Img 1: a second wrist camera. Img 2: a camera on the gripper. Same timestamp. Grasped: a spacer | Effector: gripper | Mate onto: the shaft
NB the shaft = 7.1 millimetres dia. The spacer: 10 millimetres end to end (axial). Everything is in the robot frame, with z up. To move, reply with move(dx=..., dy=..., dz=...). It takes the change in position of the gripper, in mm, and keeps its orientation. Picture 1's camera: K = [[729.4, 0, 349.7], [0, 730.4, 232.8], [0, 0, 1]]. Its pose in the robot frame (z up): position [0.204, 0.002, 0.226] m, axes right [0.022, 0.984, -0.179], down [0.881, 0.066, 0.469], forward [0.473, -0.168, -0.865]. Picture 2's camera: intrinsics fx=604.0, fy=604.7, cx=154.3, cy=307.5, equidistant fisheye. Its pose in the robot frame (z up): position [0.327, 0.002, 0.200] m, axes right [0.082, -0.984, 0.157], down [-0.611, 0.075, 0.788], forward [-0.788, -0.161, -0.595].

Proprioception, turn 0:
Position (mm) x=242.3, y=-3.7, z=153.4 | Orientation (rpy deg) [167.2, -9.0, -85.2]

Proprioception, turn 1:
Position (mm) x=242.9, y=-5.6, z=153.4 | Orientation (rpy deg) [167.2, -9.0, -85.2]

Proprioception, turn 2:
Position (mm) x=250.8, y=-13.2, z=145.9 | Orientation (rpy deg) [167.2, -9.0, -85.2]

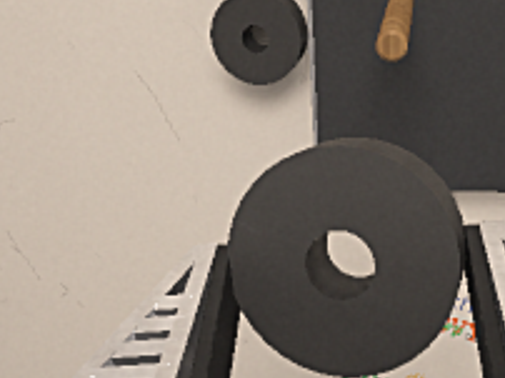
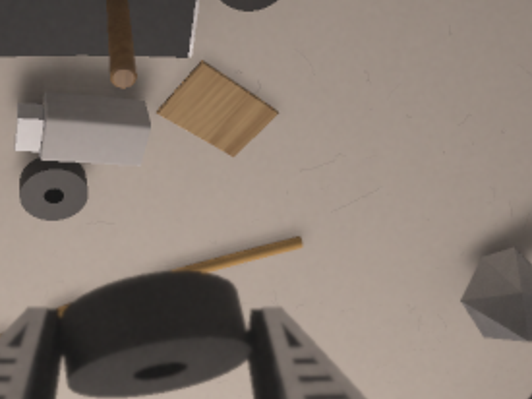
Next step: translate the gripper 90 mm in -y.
move(dx=0.0, dy=-90.0, dz=0.0)
